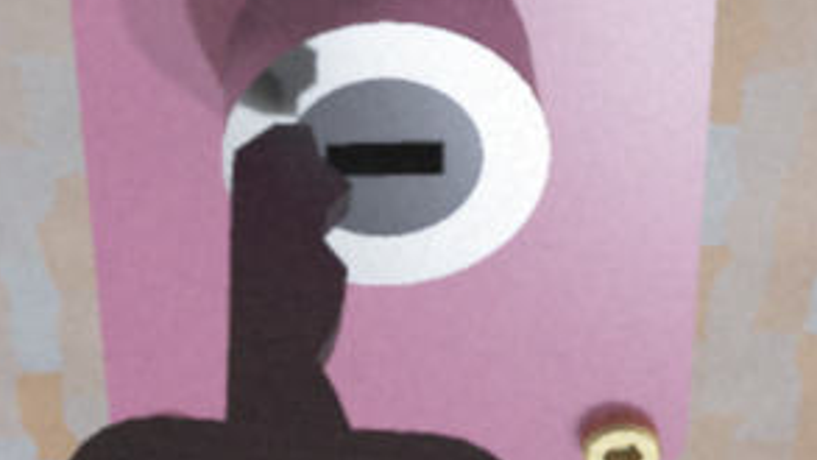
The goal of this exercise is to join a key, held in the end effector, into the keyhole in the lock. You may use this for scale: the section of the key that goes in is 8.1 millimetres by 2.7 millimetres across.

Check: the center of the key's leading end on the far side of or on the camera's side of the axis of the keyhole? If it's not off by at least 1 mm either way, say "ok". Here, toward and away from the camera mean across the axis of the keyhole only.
Camera's side

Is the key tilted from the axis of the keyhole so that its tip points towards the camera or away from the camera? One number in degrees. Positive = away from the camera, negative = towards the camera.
-6.6

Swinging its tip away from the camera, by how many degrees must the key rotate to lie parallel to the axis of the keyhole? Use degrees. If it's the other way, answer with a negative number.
6.6

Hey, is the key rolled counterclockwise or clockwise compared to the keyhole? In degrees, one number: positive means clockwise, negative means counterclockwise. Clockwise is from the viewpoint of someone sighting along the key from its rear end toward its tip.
6.4

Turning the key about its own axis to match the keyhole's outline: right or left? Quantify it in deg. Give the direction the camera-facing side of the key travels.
Left, 6.4 degrees

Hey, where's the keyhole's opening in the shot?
(384, 158)

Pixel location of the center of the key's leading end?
(291, 137)

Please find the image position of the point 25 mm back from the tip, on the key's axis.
(293, 436)

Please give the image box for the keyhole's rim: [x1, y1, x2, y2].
[324, 139, 444, 177]

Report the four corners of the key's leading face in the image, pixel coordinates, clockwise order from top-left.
(274, 121), (310, 123), (307, 152), (272, 150)

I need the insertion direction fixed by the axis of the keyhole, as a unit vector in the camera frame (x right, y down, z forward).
[0.03, -0.45, 0.89]

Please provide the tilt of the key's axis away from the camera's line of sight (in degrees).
44.1 degrees

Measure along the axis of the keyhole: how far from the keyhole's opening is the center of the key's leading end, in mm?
2 mm

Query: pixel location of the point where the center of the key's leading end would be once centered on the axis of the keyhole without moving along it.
(386, 179)

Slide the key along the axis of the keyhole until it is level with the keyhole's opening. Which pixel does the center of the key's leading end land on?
(290, 117)

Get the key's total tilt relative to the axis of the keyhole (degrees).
6.6 degrees
